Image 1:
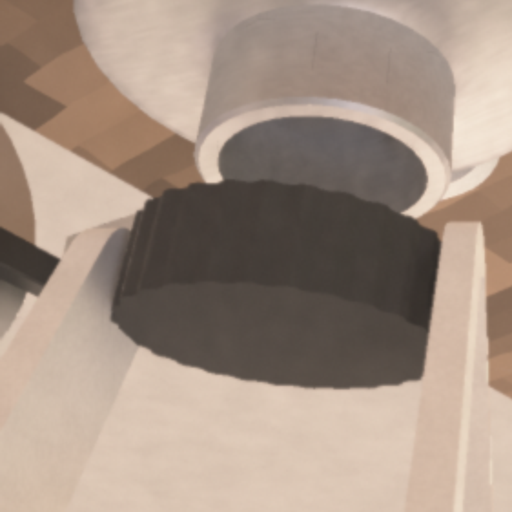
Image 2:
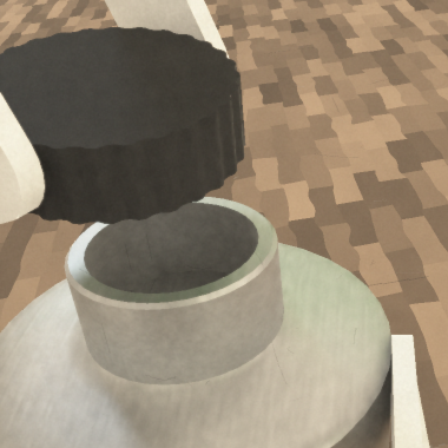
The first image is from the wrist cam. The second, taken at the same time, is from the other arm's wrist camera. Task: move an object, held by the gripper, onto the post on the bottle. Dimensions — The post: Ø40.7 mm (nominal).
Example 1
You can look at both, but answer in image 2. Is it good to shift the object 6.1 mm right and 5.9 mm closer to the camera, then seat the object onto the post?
No. Swing the object's rear end 7° farther from the camera, pivoting on its leading end. Then make that move, and guide it straight on.
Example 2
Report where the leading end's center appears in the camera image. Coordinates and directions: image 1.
(299, 250)
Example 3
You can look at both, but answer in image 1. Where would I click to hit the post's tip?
(324, 174)
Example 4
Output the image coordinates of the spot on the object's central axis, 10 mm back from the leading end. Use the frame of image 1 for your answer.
(287, 315)
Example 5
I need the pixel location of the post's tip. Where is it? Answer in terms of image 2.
(173, 243)
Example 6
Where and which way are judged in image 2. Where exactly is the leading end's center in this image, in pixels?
(119, 150)
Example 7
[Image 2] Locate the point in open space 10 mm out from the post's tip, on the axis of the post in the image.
(164, 198)
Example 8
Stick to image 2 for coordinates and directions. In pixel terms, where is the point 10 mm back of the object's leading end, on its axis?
(109, 100)
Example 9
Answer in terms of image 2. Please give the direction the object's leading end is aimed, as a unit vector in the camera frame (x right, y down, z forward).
[-0.05, 0.75, 0.66]
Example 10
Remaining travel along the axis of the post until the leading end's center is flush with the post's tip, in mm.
18.3 mm
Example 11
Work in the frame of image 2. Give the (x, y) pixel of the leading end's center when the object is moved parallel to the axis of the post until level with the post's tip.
(138, 234)
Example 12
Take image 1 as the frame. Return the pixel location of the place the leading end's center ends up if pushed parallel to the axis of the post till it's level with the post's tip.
(313, 145)
